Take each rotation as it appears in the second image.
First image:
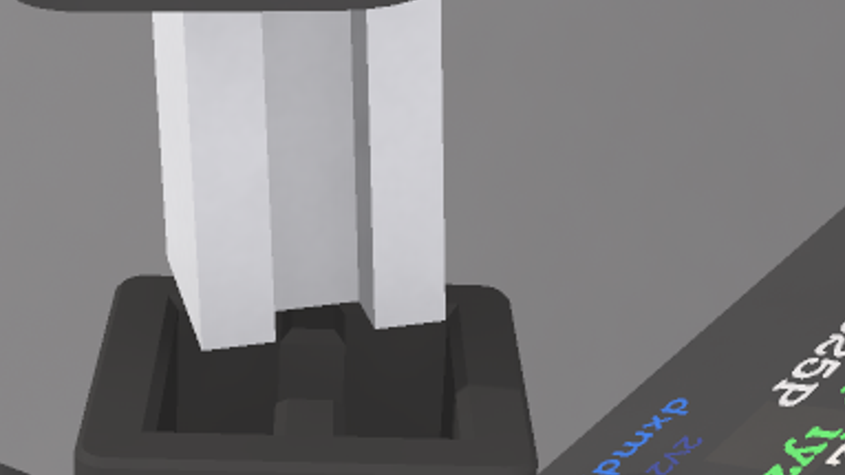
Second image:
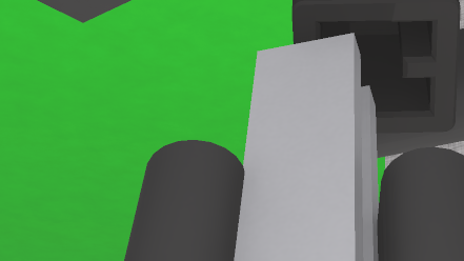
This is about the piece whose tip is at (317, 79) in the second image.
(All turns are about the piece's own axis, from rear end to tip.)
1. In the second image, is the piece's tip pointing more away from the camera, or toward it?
Away
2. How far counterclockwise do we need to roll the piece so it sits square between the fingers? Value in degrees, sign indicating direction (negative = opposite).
-16
